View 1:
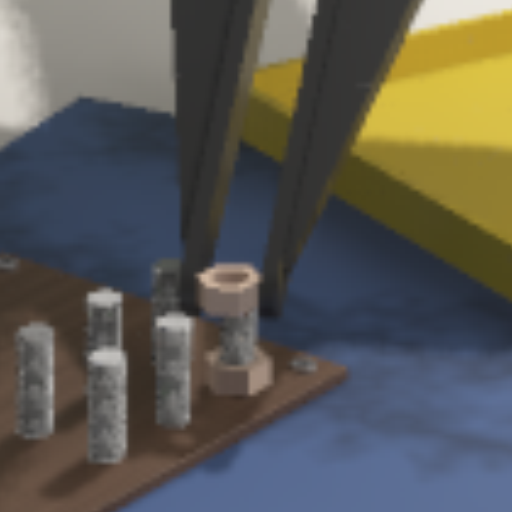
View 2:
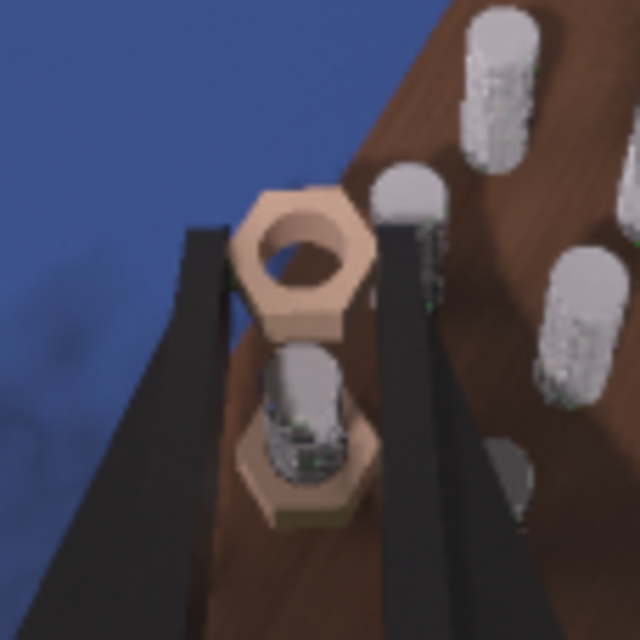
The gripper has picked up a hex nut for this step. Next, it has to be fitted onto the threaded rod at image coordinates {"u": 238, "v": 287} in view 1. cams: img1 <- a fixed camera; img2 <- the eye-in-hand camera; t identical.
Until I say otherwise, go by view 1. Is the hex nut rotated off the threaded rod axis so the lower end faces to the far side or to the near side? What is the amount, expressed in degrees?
near side, 1 deg

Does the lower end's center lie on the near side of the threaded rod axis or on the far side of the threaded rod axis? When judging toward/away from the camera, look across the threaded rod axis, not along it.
near side

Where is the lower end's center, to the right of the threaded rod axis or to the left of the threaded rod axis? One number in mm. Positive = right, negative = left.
-1.5

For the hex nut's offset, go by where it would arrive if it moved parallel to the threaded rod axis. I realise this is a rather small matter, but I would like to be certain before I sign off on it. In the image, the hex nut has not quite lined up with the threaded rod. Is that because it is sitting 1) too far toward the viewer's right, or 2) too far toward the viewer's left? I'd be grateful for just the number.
2

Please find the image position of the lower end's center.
(229, 305)

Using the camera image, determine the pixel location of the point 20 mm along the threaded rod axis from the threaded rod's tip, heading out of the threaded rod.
(241, 179)

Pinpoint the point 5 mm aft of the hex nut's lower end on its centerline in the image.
(229, 277)

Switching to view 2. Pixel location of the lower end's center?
(304, 280)

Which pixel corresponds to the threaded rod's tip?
(300, 379)

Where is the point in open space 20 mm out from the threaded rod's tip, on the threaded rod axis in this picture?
(287, 253)

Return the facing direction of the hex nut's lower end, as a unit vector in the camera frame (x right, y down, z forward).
[-0.05, 0.59, 0.80]

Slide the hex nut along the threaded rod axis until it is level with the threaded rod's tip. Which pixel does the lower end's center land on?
(304, 281)

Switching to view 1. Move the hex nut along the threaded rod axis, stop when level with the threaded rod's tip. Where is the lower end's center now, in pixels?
(229, 306)

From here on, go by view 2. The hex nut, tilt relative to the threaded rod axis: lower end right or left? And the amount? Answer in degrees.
left, 1 deg
